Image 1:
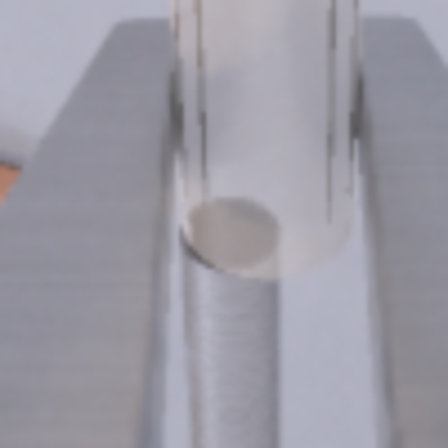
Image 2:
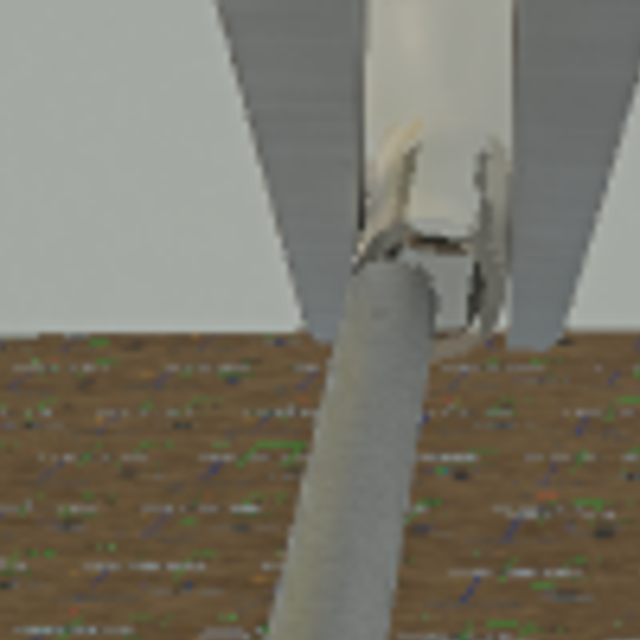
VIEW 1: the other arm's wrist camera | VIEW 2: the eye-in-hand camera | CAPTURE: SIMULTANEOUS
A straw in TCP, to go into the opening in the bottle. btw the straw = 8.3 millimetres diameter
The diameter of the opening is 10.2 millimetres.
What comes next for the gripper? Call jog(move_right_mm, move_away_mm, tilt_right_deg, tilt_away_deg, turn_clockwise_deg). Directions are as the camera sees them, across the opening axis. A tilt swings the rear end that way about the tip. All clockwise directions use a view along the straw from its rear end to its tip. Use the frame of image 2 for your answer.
jog(3.0, -0.8, 0, 0, 0)
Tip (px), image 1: (229, 233)
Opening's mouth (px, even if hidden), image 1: (267, 213)
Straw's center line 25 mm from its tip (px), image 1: (234, 418)
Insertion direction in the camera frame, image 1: [-0.02, -0.78, -0.62]
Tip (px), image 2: (392, 302)
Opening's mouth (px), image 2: (428, 289)
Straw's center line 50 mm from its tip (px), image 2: (345, 542)
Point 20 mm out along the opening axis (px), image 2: (415, 372)
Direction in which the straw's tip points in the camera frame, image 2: [0.13, -0.47, 0.87]
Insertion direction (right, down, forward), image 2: [0.13, -0.47, 0.87]
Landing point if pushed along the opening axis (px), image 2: (394, 291)
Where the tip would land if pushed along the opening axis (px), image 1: (228, 211)
